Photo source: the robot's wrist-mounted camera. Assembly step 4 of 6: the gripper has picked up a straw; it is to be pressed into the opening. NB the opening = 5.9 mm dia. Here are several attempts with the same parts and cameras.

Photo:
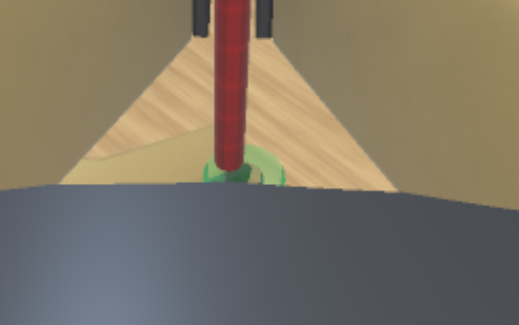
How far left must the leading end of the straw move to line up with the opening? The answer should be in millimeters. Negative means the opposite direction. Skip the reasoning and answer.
-2
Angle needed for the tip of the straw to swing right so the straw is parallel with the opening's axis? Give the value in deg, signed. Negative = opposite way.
0.0
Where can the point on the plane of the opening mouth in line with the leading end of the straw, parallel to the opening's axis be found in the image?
[228, 162]
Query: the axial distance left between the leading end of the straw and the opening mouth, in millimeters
1 mm

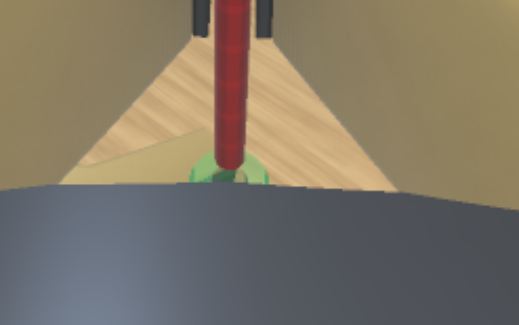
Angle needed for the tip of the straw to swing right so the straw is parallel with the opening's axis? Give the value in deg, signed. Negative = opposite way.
-0.1
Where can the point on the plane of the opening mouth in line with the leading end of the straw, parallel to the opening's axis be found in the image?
[229, 179]
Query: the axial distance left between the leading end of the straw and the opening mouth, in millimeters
7 mm

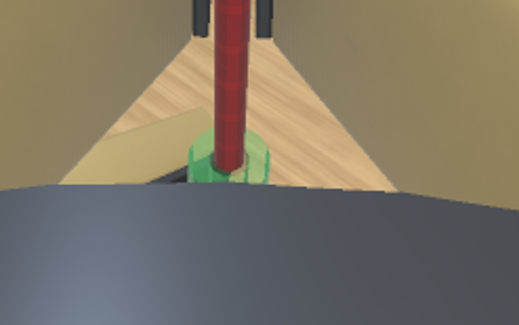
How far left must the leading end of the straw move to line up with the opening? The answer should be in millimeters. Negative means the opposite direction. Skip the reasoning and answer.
0
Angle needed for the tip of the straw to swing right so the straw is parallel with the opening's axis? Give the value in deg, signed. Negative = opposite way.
0.0
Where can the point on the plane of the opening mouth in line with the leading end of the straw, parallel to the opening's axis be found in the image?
[229, 159]
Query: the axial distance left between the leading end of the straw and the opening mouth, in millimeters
0 mm

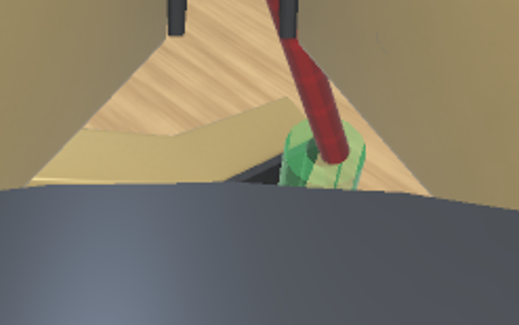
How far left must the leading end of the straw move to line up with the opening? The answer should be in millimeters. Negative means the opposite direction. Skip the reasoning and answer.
1
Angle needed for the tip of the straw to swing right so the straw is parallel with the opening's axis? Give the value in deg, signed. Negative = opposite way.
-14.9
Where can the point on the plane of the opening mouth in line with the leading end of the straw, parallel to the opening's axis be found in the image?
[334, 155]
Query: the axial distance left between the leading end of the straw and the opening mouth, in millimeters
1 mm

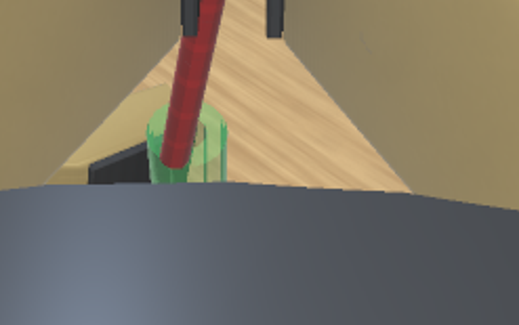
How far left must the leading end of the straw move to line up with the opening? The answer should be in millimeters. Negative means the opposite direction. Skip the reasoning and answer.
-2
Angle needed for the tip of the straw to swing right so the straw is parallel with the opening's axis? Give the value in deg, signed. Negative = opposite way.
7.2
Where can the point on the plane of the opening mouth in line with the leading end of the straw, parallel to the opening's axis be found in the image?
[174, 157]
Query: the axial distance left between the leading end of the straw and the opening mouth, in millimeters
0 mm

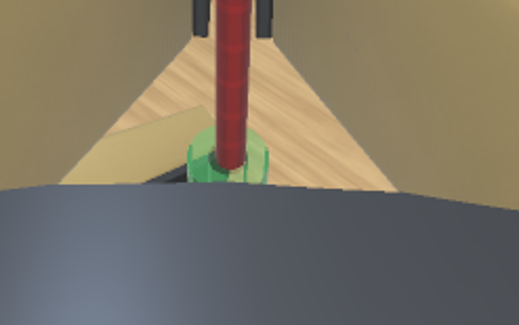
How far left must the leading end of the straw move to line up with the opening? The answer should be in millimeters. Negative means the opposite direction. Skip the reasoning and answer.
0
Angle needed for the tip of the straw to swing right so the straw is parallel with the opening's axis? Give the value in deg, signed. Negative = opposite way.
-0.1
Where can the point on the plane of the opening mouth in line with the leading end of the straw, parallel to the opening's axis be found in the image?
[230, 157]
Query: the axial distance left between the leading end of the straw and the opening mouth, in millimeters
0 mm
